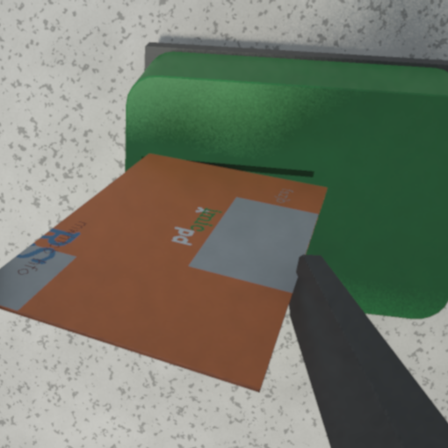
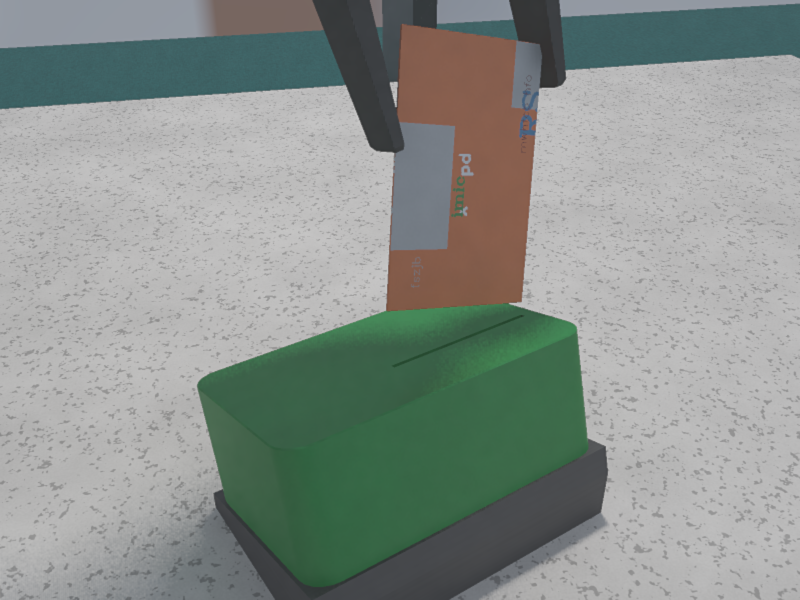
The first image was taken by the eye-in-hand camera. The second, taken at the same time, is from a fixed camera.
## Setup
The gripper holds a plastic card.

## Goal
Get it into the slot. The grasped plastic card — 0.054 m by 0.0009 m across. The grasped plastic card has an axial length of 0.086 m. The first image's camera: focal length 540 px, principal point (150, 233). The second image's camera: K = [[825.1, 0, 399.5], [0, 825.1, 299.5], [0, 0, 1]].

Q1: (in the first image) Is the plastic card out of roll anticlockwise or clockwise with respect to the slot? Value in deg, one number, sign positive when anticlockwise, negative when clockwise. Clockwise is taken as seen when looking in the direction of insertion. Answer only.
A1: -1
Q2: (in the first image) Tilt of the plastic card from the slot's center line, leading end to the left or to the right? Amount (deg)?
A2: 14 degrees right
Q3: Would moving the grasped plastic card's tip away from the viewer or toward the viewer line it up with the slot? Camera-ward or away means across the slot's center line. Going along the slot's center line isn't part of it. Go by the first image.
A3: away
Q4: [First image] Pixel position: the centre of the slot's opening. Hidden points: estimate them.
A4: (226, 166)
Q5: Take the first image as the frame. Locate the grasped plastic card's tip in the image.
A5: (233, 170)
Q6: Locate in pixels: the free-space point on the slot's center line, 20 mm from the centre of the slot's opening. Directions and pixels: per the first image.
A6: (224, 190)
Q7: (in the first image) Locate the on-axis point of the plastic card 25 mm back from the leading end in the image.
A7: (208, 202)
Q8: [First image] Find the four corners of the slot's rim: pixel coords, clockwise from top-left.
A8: (142, 156), (313, 171), (312, 177), (142, 162)
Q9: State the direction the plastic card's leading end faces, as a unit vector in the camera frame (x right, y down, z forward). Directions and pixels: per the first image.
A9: [0.39, -0.42, 0.82]
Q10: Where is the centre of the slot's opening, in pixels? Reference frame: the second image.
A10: (460, 339)
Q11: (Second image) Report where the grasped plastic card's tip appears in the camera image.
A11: (457, 306)
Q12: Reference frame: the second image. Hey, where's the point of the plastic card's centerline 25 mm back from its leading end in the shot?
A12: (462, 230)
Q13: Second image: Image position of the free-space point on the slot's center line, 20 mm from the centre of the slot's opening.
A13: (452, 284)
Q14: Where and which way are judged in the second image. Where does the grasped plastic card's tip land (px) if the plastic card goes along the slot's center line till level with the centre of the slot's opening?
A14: (462, 344)
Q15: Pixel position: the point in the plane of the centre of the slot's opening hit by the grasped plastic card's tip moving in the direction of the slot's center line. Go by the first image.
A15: (234, 155)
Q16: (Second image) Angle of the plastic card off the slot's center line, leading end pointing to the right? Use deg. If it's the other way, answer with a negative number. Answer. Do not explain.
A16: -12
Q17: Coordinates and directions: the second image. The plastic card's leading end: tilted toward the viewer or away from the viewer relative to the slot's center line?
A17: toward
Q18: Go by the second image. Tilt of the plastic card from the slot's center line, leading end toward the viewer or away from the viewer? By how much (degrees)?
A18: 8 degrees toward
